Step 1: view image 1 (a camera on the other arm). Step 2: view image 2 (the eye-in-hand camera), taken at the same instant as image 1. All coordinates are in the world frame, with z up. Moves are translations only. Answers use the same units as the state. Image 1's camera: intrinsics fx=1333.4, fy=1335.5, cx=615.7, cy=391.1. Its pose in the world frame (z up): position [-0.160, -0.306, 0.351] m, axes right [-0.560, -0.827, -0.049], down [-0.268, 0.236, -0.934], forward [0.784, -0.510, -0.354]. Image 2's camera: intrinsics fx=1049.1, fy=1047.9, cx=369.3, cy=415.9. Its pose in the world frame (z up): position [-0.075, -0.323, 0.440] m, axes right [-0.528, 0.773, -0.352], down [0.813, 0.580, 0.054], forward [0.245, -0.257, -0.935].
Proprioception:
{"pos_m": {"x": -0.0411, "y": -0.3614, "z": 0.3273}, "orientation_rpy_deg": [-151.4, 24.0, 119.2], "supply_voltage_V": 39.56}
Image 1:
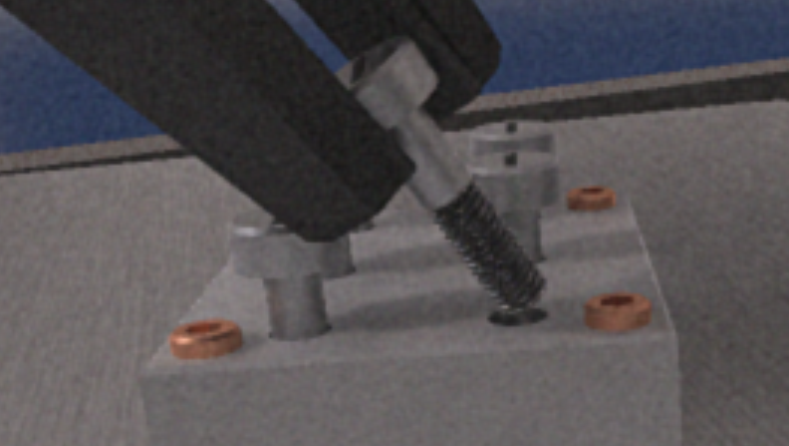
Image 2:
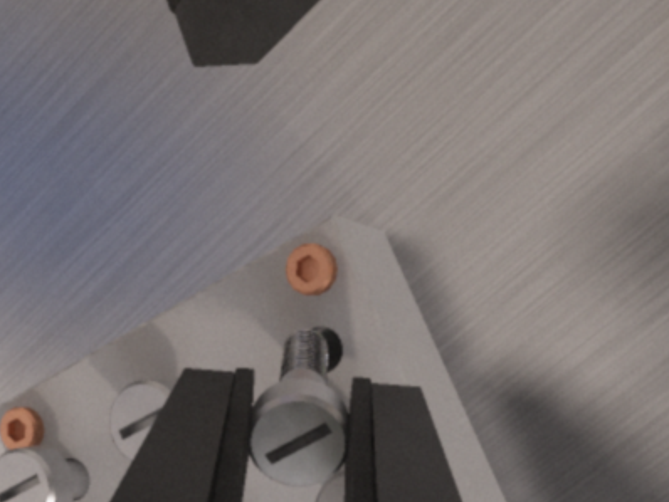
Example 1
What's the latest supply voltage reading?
39.56 V
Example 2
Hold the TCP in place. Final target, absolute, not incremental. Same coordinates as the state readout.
{"x": -0.0411, "y": -0.3614, "z": 0.3273}
